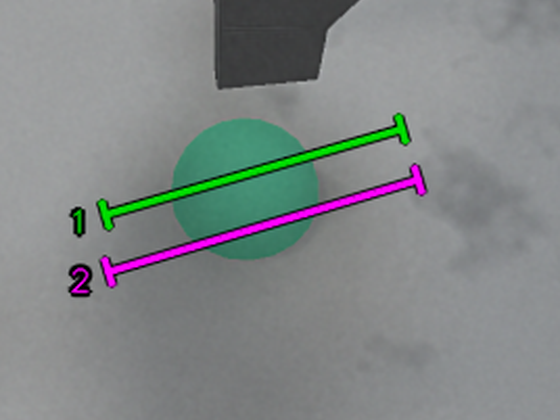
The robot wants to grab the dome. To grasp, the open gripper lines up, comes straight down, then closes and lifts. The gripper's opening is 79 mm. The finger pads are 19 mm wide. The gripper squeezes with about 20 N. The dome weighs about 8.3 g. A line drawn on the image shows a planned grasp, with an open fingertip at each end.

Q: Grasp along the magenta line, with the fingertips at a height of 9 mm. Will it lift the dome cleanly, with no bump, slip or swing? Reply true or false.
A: false
